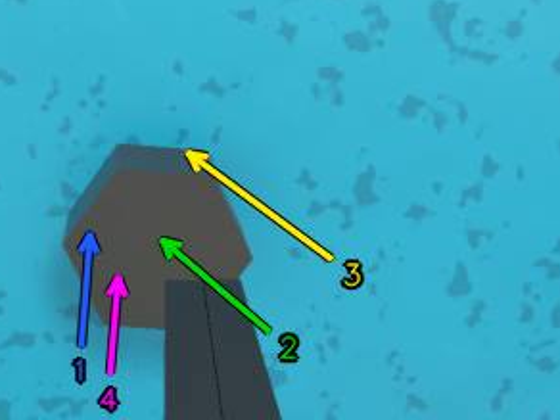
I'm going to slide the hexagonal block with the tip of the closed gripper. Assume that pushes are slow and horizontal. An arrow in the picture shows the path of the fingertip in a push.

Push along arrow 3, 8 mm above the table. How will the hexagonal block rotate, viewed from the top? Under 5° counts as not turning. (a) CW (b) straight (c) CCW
c
